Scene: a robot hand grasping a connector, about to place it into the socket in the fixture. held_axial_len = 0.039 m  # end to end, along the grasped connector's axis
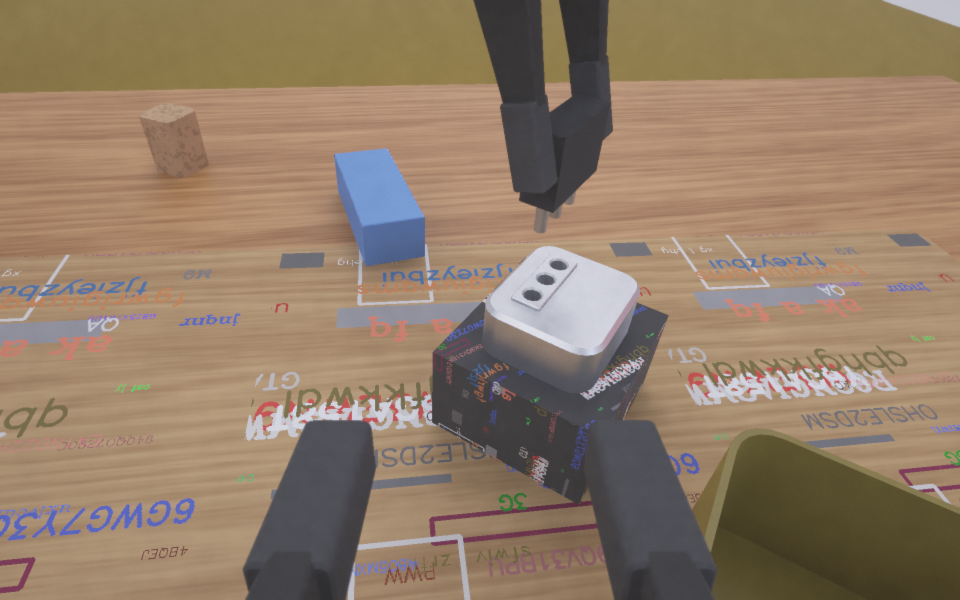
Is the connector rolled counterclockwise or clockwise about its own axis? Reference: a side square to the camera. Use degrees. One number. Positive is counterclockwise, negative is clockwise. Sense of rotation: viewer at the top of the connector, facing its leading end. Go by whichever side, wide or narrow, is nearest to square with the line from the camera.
-20.9

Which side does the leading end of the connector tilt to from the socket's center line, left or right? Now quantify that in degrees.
right, 0.3°

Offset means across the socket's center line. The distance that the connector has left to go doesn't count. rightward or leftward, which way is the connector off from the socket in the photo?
leftward

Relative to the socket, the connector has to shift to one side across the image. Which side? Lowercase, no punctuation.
right

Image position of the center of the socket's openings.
(546, 278)

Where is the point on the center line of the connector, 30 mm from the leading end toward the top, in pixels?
(567, 138)

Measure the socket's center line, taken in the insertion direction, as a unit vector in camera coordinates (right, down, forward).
[-0.06, 0.76, 0.65]

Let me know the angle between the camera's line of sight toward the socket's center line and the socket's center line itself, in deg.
52.5°

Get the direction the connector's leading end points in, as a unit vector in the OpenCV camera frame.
[-0.06, 0.76, 0.65]

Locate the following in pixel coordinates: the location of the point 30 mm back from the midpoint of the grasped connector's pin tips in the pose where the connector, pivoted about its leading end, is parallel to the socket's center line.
(567, 138)

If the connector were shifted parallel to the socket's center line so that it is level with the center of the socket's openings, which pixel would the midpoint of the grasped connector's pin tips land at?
(543, 277)

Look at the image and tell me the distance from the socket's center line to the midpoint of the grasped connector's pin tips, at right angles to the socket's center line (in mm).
1 mm
